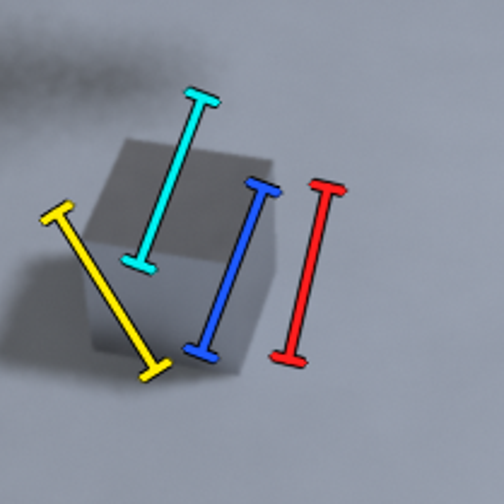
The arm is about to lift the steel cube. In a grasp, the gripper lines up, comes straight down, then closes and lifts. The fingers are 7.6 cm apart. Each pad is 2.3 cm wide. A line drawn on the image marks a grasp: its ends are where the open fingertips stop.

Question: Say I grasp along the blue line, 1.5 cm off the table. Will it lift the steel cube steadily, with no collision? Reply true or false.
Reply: true
